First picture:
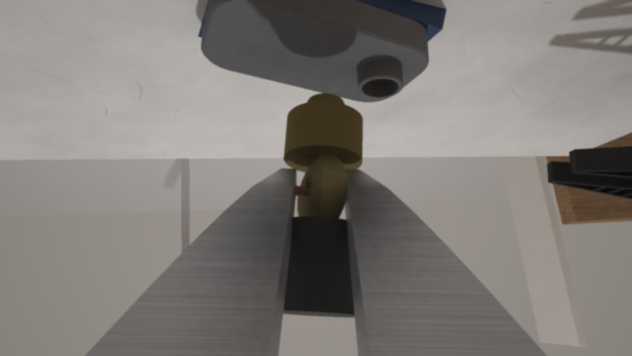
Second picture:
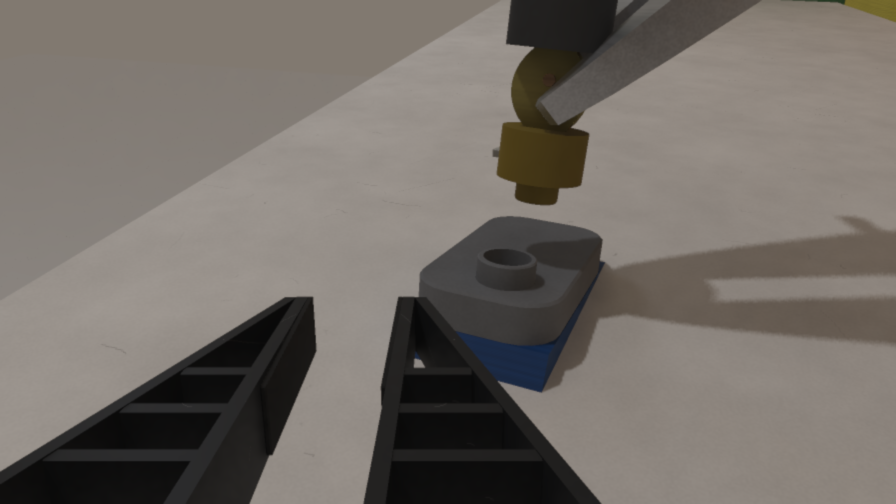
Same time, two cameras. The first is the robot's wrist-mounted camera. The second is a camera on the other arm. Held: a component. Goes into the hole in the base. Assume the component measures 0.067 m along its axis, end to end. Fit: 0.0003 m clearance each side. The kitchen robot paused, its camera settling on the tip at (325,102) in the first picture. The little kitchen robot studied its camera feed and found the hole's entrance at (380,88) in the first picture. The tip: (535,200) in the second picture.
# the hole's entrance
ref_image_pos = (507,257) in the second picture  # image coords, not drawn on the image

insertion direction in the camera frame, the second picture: [-0.07, 0.94, 0.34]
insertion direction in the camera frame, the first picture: [0.02, -0.95, 0.31]
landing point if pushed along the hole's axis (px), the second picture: (531,236)
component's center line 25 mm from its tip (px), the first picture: (322,173)
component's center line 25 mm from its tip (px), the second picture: (547,113)
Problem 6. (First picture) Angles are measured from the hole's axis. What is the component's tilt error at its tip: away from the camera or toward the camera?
The tip is off by 2.0° away from the camera.
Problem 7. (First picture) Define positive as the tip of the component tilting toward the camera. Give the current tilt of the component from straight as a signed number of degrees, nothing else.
-2.0
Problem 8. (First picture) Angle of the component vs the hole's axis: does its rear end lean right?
no
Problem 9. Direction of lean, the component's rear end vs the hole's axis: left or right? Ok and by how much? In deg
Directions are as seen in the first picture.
1.7° left
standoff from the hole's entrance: 11.1 mm
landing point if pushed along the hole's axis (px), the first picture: (326,73)
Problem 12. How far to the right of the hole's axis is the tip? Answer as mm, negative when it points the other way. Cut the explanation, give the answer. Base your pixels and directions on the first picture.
-18.7
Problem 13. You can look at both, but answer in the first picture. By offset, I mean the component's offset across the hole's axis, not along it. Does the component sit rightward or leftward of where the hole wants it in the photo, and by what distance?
Leftward, 18.7 mm
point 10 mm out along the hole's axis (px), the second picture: (511,221)
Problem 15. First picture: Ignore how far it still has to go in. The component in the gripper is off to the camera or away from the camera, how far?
To the camera, 10.8 mm.
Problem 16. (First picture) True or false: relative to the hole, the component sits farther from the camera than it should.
False
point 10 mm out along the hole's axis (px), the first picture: (380,113)
